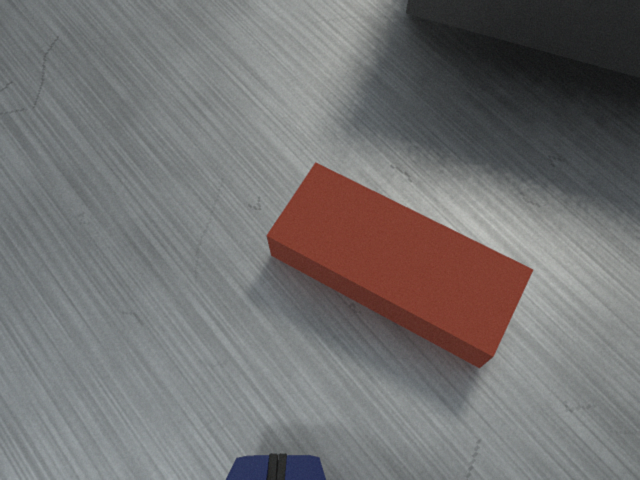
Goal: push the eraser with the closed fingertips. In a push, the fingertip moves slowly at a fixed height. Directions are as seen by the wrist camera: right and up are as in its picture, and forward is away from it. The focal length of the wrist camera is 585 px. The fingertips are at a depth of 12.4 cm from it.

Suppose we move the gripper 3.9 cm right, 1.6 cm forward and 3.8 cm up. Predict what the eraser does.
It slides, and turns counterclockwise by about 30° (seen from above).

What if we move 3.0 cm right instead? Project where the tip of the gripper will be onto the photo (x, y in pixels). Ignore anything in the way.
[418, 466]
